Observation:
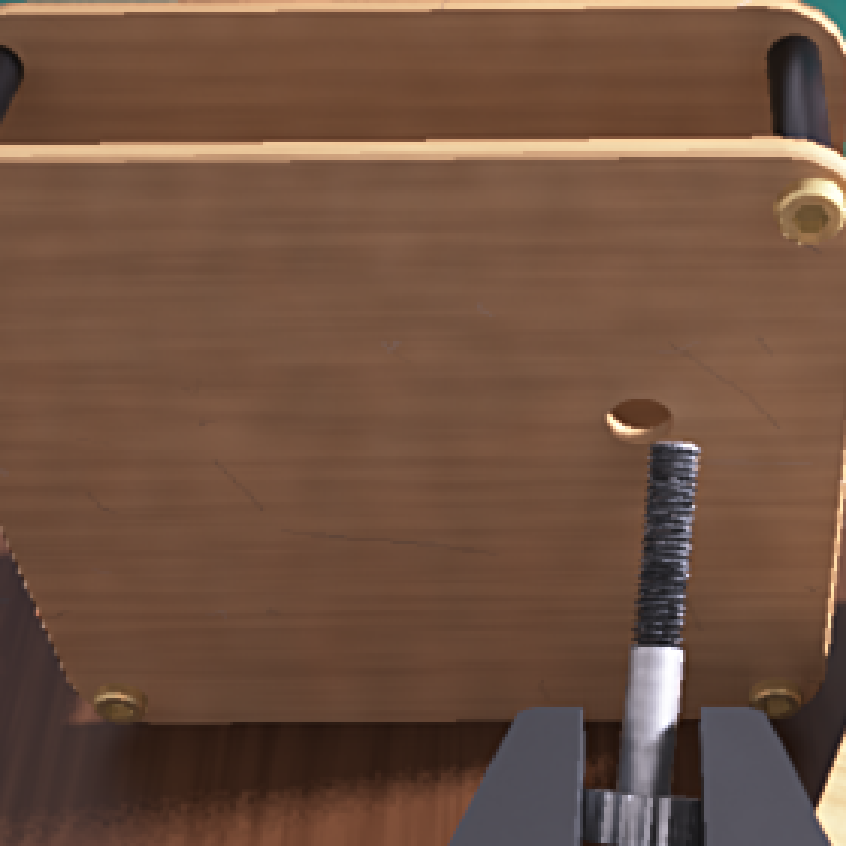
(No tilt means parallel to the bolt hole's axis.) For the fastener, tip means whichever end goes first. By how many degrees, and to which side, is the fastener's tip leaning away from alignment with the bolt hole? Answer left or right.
5 degrees, right
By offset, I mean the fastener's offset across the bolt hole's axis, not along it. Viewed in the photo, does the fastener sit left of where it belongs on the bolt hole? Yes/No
No
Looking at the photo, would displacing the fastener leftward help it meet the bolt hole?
Yes
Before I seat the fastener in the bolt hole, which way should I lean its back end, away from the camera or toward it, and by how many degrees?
Toward the camera, by 33 degrees.
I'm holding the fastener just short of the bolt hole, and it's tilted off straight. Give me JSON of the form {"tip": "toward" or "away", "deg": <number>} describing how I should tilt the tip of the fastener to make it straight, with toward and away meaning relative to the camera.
{"tip": "away", "deg": 33}
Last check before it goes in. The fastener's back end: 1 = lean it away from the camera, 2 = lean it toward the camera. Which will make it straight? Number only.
2
